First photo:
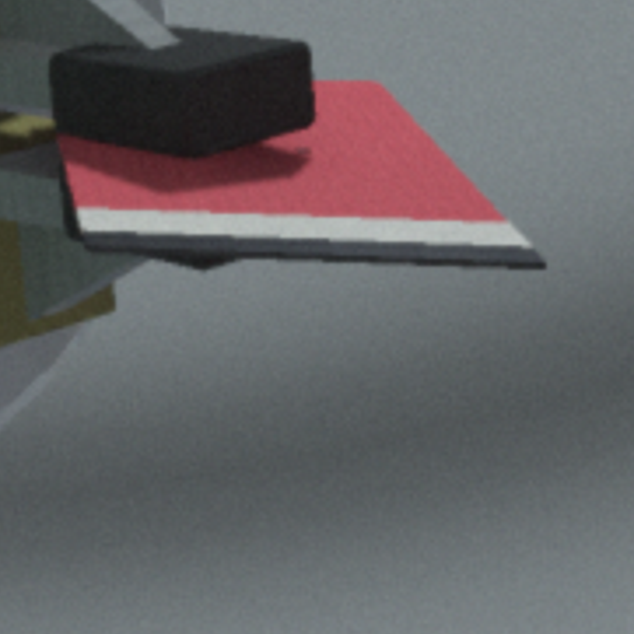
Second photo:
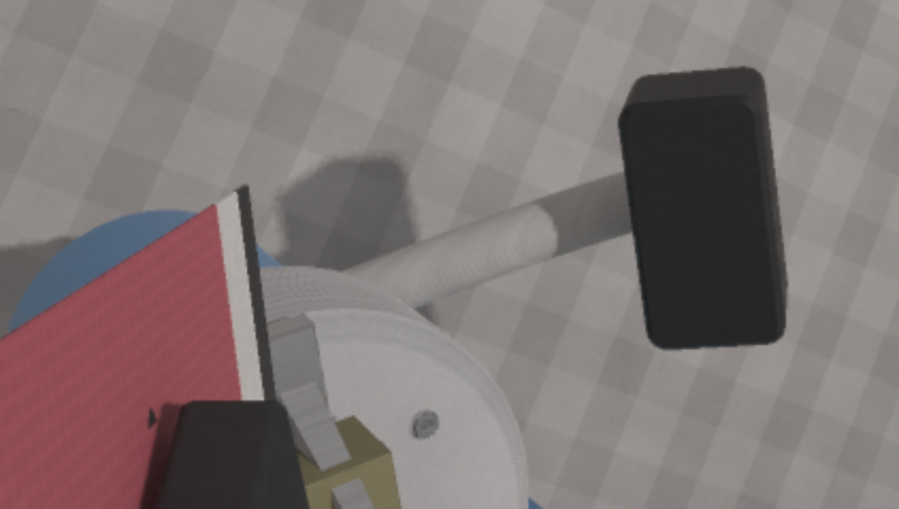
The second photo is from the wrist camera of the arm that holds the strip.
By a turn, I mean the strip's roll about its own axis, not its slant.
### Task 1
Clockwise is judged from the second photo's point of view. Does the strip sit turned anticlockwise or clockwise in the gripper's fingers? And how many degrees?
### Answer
Anticlockwise, 7.0°
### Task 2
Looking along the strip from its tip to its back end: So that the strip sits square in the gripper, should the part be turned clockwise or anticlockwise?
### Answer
Anticlockwise
